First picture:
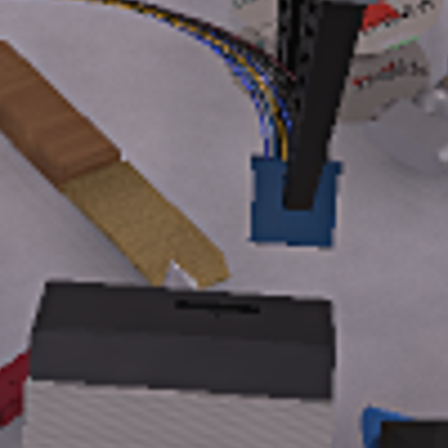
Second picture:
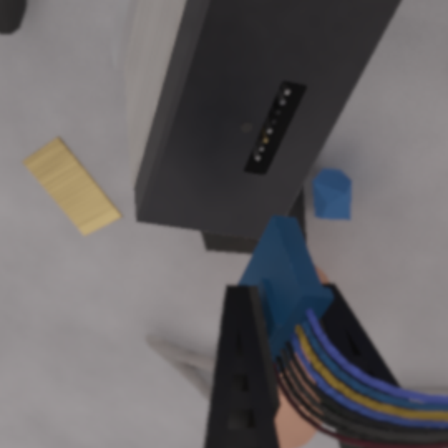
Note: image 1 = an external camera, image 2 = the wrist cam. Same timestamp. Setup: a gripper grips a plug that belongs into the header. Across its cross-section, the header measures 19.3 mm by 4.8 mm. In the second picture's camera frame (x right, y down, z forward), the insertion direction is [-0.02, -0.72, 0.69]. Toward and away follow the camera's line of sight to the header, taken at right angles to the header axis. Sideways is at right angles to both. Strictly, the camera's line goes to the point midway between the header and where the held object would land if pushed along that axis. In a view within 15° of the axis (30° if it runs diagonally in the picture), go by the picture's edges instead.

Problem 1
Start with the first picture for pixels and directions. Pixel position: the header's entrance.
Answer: x=217, y=307
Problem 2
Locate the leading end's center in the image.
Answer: x=291, y=243
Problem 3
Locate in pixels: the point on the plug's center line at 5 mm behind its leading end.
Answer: x=292, y=221
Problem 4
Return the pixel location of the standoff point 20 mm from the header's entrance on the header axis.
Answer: x=223, y=223
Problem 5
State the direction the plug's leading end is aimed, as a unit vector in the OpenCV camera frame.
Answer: [-0.06, 0.99, 0.15]
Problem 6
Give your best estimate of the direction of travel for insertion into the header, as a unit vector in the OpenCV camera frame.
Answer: [-0.06, 0.98, 0.18]
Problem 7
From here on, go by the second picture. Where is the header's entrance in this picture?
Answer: x=273, y=131
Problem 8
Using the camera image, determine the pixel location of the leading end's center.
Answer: x=263, y=254
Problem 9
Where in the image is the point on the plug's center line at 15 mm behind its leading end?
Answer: x=283, y=318
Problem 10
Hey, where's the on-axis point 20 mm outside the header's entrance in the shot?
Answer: x=299, y=200
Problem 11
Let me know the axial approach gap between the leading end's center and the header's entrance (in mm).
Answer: 16.1 mm
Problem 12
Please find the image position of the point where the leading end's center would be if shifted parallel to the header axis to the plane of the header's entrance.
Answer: x=248, y=199
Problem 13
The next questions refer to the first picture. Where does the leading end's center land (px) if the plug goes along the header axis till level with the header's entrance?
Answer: x=286, y=310
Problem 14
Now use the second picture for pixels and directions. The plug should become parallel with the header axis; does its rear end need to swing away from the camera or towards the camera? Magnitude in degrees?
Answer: Towards, 1°
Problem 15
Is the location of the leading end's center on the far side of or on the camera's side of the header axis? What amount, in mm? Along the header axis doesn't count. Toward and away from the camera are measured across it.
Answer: Far side, 13.5 mm
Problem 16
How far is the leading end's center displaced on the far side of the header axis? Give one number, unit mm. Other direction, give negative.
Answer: 13.5
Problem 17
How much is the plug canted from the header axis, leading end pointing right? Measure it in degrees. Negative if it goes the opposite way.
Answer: -1
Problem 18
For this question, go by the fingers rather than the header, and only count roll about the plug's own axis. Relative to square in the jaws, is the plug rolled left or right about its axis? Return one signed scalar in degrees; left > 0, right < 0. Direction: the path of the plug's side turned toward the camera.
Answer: -13
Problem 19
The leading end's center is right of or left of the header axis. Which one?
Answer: Left
